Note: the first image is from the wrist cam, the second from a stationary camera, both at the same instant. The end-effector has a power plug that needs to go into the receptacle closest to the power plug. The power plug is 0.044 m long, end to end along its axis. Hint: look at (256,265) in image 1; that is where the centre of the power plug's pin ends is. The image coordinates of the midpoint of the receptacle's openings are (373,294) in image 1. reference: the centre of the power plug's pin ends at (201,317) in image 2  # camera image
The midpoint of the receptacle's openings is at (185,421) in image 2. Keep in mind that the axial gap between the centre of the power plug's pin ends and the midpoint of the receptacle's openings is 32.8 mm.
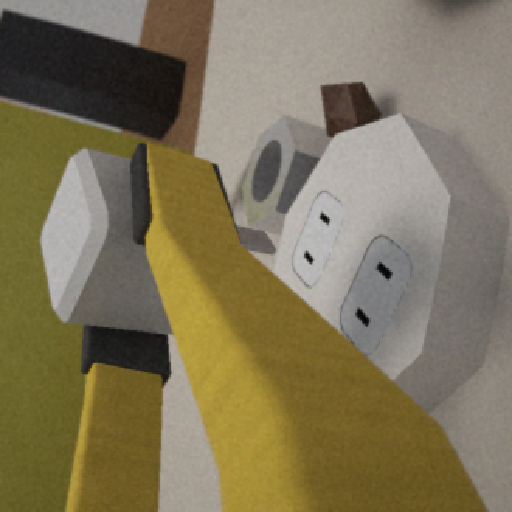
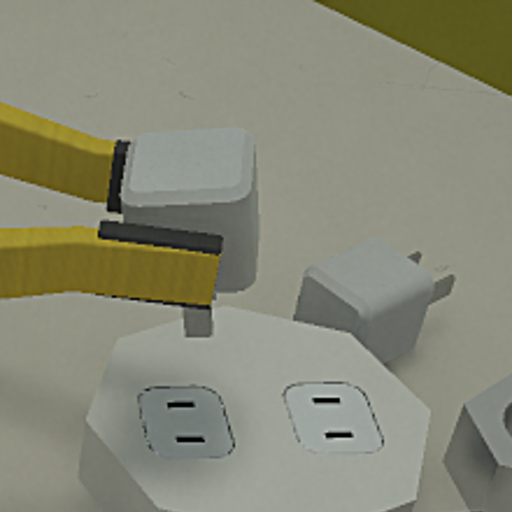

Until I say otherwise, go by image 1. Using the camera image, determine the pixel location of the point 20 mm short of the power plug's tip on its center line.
(177,251)
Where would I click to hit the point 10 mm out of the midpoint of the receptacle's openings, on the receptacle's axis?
(340,285)
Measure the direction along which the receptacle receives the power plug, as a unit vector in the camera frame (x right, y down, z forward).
[0.96, 0.24, 0.16]
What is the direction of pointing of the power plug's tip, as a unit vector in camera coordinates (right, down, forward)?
[0.91, 0.17, 0.37]
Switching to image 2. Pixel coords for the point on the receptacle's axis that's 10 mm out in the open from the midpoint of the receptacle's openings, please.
(191,391)
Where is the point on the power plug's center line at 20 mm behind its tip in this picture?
(195,249)
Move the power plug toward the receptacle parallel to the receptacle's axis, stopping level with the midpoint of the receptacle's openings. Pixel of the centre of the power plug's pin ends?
(180,421)
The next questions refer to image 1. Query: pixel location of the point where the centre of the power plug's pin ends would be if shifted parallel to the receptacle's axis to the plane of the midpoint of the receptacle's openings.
(375,296)
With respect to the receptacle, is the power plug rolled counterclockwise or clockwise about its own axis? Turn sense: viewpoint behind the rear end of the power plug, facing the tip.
clockwise
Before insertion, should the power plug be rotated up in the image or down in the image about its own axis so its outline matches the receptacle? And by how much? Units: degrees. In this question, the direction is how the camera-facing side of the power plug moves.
15 degrees up
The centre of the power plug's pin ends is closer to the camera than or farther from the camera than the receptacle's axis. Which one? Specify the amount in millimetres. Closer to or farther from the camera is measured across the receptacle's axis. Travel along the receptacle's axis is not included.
1 mm closer
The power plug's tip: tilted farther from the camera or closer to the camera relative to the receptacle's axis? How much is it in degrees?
13 degrees farther
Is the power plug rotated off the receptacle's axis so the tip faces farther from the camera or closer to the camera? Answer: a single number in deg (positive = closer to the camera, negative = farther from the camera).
-13
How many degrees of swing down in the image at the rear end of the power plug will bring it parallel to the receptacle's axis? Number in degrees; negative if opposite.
-3
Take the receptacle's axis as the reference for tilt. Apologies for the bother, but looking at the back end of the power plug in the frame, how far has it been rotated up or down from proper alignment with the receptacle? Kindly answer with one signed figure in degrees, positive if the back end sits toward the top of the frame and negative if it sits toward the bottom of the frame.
-3°
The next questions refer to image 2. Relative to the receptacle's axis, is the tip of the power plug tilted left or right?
right
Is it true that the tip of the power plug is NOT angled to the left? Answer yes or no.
yes
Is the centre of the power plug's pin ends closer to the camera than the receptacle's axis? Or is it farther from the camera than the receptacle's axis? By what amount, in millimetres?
0 mm
